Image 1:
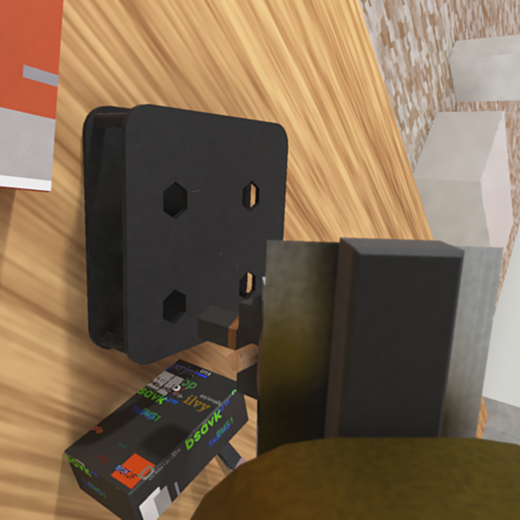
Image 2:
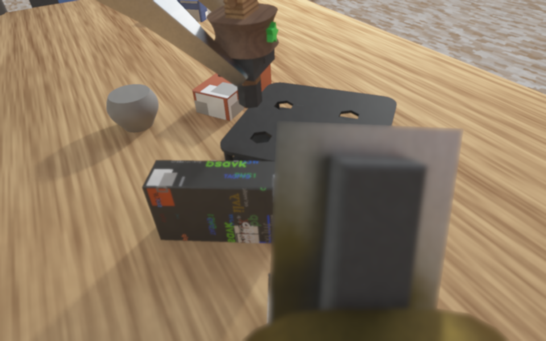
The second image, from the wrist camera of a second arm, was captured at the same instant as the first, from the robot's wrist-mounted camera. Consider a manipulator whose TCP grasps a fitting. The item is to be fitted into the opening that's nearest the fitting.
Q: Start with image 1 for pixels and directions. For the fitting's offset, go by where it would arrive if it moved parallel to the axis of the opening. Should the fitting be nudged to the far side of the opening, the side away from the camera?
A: Yes

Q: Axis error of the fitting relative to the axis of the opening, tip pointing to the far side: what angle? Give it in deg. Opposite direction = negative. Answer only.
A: 0
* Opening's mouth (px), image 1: x=174, y=306
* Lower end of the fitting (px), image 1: x=208, y=323
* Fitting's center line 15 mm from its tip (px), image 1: x=243, y=334
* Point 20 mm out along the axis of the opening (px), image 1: x=215, y=319
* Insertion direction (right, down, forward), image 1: [-0.80, -0.15, 0.58]
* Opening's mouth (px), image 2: x=261, y=137
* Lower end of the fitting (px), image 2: x=250, y=103
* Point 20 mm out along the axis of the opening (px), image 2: x=258, y=106
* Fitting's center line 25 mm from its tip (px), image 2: x=246, y=59
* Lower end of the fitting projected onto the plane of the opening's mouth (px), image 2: x=253, y=135
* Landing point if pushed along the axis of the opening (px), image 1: x=164, y=309
